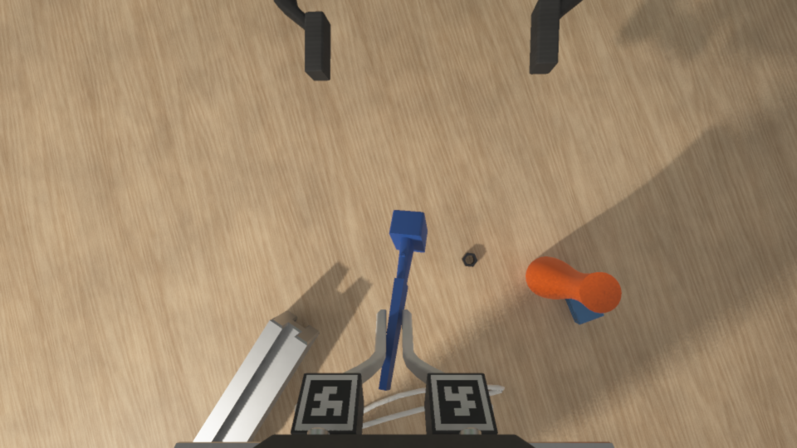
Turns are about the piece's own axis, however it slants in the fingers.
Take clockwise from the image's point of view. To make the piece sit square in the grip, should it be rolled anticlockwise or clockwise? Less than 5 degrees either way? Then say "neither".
Clockwise
